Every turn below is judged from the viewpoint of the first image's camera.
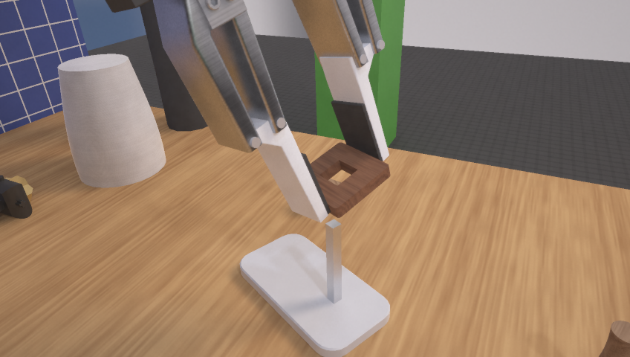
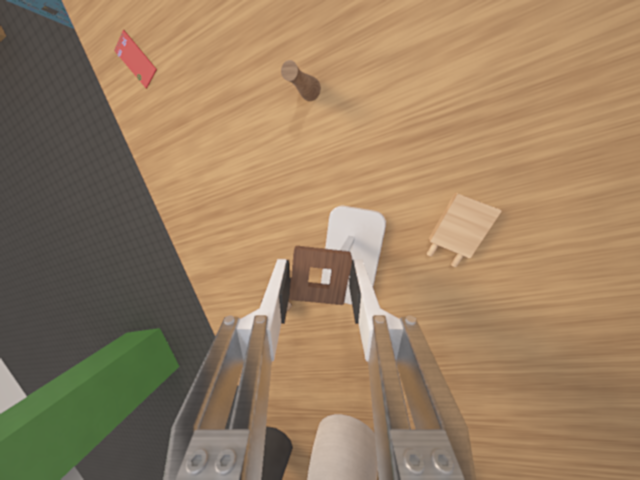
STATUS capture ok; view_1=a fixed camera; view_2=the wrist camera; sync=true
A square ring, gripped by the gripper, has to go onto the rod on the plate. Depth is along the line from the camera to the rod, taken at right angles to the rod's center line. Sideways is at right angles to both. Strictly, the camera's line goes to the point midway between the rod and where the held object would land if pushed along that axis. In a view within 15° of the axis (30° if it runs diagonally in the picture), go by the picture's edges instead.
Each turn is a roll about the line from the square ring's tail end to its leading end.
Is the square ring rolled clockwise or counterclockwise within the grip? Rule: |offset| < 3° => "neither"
Clockwise
